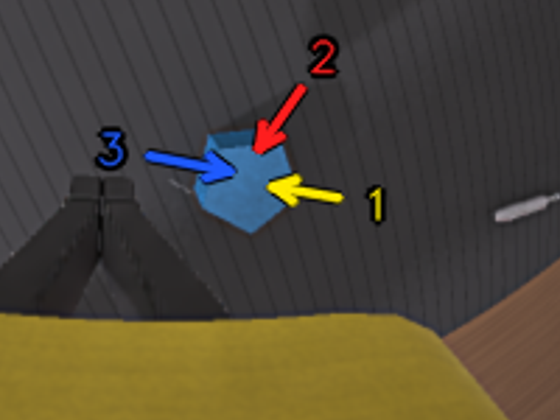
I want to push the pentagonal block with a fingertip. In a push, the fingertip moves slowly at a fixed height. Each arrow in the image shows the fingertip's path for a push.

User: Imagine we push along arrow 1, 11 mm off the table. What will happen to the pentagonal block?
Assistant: It slides along with almost no turn.
